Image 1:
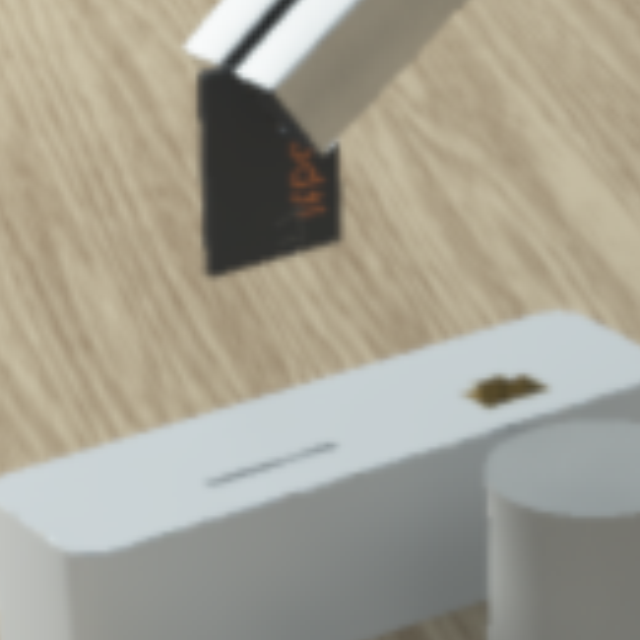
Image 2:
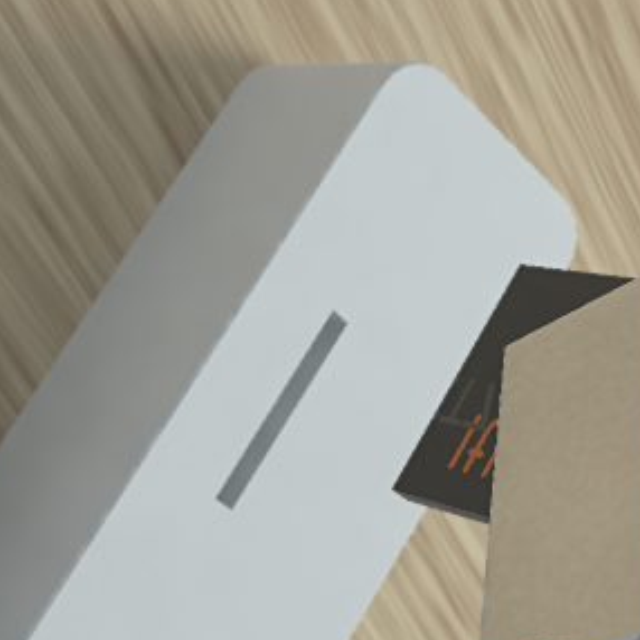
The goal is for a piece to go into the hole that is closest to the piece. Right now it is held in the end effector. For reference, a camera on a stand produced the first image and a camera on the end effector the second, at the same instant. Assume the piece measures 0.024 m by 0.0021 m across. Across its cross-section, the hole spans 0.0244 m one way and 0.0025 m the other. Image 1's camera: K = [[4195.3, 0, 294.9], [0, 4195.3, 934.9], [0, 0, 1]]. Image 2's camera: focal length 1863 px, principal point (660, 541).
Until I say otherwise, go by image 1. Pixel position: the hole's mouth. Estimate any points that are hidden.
(271, 464)
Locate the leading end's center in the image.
(273, 258)
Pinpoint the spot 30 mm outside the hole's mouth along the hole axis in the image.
(263, 288)
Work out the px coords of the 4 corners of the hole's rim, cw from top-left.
(202, 482), (331, 441), (340, 447), (210, 487)
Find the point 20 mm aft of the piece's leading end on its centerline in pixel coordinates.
(270, 133)
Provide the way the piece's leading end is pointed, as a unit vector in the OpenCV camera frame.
[0.02, 0.85, 0.52]
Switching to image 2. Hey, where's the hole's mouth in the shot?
(283, 409)
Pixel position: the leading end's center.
(462, 380)
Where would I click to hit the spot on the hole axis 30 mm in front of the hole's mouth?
(449, 446)
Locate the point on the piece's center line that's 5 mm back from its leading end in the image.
(496, 387)
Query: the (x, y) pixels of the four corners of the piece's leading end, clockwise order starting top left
(518, 263), (532, 276), (405, 500), (389, 489)
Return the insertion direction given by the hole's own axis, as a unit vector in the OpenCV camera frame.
[-0.68, -0.17, 0.71]
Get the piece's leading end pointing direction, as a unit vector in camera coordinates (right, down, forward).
[-0.67, -0.18, 0.72]
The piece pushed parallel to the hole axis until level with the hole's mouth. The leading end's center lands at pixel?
(241, 340)
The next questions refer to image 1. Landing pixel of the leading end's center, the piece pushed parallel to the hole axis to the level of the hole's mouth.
(284, 488)
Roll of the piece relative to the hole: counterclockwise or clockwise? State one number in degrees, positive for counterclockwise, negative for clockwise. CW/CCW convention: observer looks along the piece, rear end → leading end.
+2
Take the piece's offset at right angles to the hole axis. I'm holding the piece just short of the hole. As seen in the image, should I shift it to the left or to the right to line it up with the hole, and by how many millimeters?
To the left, 2 mm
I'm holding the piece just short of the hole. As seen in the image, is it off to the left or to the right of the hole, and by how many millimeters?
To the right, 2 mm
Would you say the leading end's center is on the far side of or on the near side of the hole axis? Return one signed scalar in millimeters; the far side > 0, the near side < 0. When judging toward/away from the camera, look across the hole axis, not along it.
-9
